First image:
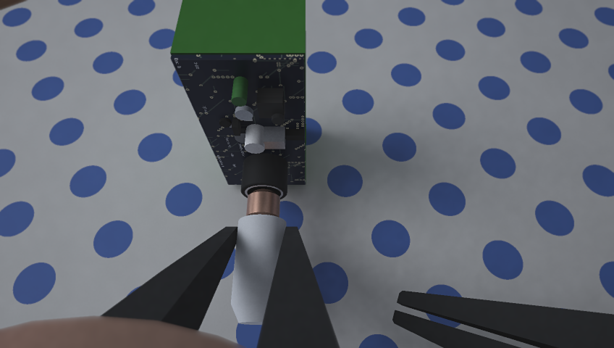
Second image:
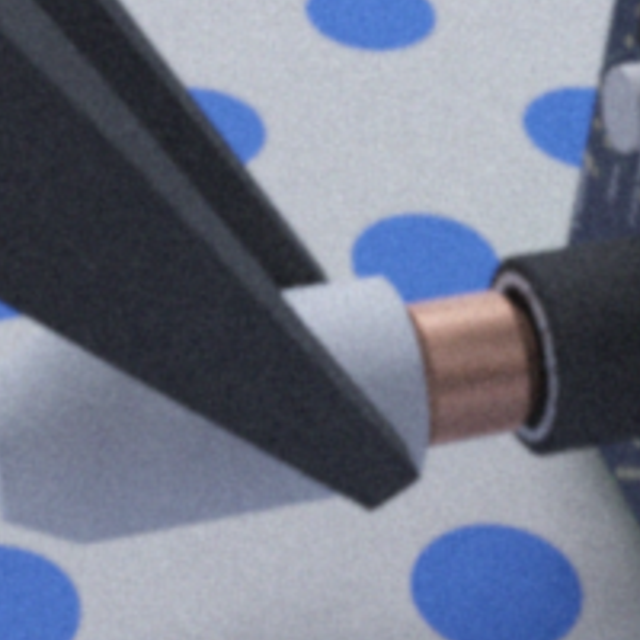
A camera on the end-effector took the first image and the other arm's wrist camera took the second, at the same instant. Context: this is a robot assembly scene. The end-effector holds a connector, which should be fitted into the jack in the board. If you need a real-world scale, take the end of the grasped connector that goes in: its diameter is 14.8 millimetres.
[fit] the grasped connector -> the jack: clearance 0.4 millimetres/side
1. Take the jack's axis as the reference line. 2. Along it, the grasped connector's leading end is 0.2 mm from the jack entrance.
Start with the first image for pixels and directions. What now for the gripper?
It's lined up and straight, so guide it straight in.
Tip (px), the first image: (264, 193)
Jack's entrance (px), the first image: (264, 193)
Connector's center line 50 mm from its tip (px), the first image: (257, 309)
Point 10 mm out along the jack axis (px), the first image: (262, 213)
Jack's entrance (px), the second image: (521, 357)
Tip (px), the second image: (519, 359)
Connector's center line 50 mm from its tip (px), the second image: (40, 442)
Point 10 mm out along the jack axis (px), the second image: (430, 373)
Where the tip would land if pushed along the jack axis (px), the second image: (521, 358)
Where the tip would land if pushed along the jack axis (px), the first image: (264, 193)
